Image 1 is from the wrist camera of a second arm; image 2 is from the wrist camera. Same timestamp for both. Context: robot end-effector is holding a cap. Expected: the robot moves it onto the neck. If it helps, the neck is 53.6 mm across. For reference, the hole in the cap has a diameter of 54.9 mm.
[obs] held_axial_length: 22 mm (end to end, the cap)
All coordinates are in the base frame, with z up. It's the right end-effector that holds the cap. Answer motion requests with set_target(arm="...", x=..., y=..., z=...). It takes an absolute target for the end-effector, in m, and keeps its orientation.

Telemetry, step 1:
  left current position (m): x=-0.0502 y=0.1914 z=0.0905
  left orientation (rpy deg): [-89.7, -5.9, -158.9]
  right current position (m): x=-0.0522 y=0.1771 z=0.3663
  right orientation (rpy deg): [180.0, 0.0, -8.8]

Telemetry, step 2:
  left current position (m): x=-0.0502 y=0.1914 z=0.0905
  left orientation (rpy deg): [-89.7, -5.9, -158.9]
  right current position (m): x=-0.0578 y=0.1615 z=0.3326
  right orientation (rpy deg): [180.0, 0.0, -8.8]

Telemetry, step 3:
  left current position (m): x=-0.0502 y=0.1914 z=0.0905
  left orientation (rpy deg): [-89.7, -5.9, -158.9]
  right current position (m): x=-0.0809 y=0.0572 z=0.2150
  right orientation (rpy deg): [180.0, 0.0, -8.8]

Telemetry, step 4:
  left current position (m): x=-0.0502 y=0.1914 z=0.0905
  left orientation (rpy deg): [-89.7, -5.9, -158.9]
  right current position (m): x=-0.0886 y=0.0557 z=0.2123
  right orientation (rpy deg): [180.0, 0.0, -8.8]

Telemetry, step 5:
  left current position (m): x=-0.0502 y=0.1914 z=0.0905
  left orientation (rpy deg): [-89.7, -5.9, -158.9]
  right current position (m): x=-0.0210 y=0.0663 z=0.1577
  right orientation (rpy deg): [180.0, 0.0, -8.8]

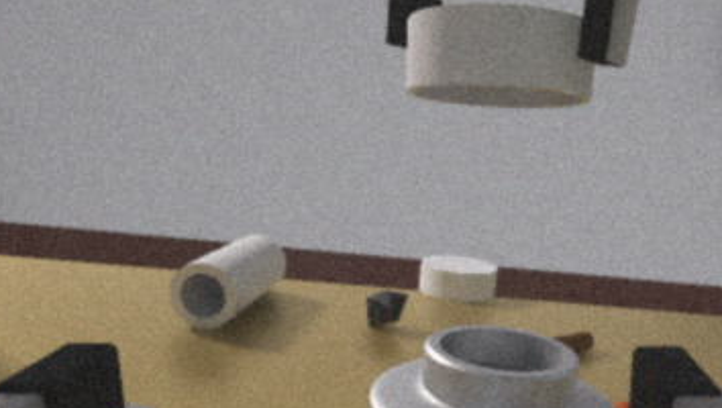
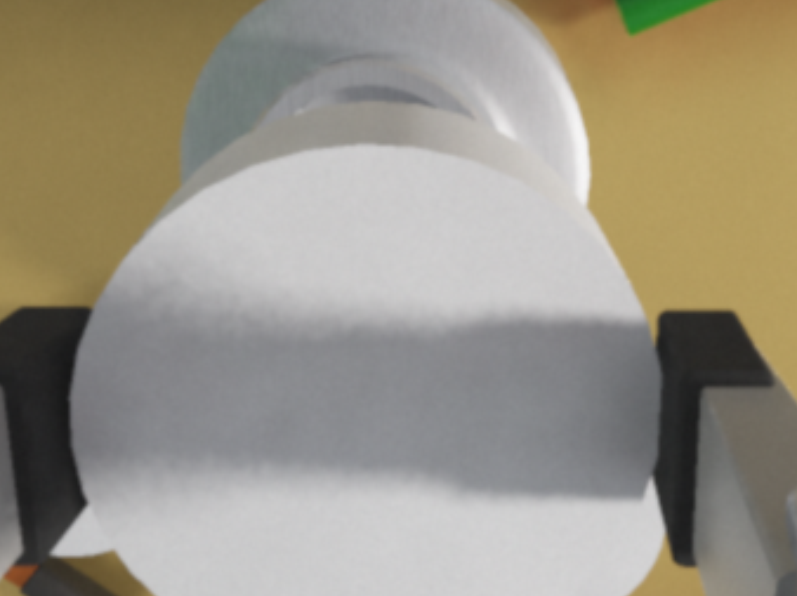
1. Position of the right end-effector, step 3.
x=-0.0809 y=0.0572 z=0.2150

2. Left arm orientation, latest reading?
[-89.7, -5.9, -158.9]

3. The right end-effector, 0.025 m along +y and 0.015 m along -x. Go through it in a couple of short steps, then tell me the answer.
Now at x=-0.0210 y=0.0663 z=0.1577
Move by x=-0.0150 y=0.0250 z=0.0000
x: -0.0210 - 0.0150 = -0.0360
y: 0.0663 + 0.0250 = 0.0913
z: 0.1577 + 0.0000 = 0.1577
So: set_target(arm="right", x=-0.0360, y=0.0913, z=0.1577)
